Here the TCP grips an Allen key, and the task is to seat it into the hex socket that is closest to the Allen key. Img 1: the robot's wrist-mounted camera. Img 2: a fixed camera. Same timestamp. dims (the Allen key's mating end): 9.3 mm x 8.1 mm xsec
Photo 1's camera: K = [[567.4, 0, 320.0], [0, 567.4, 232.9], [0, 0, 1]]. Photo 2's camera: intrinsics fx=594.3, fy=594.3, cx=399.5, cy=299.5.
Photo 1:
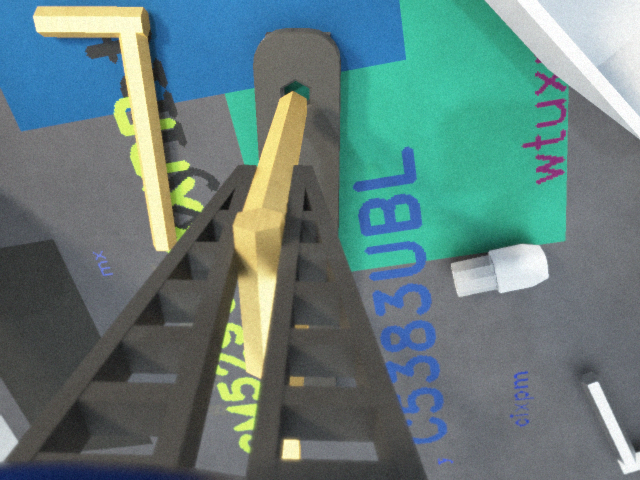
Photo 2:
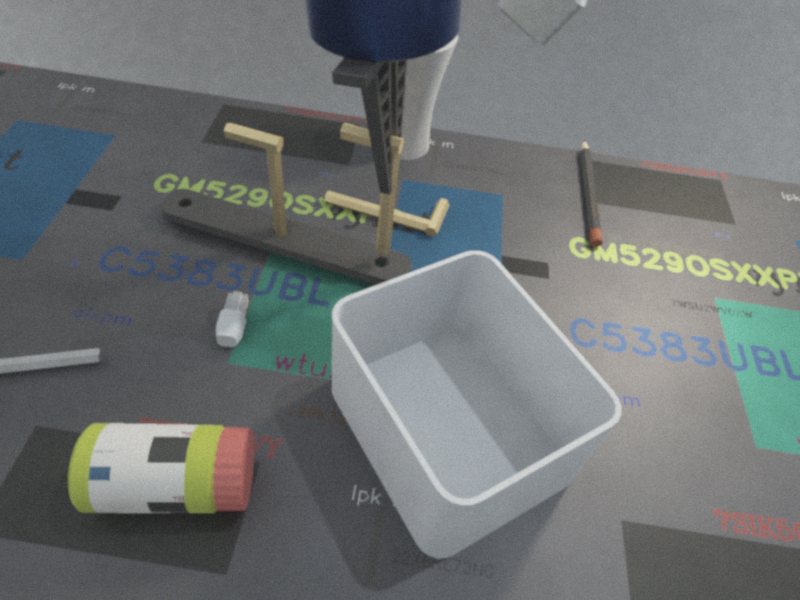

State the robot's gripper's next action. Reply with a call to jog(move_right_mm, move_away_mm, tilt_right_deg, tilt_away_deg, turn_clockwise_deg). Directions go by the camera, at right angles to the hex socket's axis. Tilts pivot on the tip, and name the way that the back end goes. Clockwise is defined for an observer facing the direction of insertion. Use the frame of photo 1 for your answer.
jog(0.1, 0.3, 0, 0, 0)

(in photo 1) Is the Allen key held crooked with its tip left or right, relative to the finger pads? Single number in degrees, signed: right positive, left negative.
-0.1
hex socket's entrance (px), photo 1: x=296, y=96
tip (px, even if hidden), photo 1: x=293, y=105
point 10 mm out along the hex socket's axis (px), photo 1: x=293, y=106
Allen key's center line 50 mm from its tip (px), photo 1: x=277, y=170
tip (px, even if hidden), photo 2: x=382, y=250
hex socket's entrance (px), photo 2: x=381, y=261
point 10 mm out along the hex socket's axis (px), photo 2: x=382, y=250
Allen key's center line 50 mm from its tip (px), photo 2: x=388, y=190
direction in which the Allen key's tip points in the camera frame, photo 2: [-0.09, 0.63, 0.77]
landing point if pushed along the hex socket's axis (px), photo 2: x=381, y=261
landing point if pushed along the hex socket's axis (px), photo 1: x=296, y=96
